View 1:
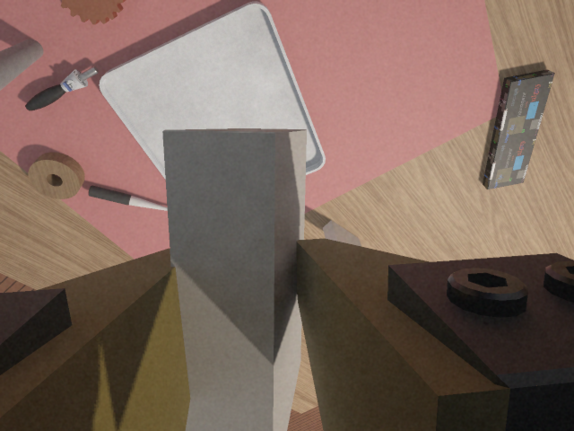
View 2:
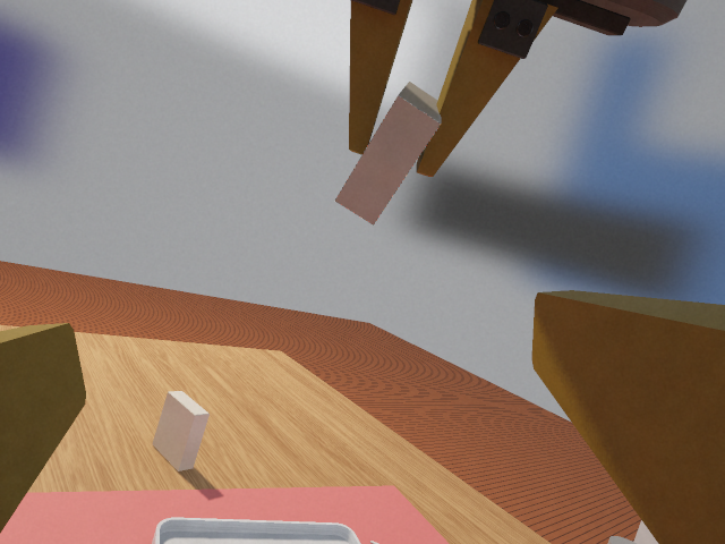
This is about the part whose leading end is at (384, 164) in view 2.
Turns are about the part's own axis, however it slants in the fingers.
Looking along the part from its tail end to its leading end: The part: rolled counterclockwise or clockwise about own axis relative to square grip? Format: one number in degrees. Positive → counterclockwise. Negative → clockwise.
14.2

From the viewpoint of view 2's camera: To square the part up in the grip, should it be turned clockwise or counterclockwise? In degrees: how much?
14.2° counterclockwise
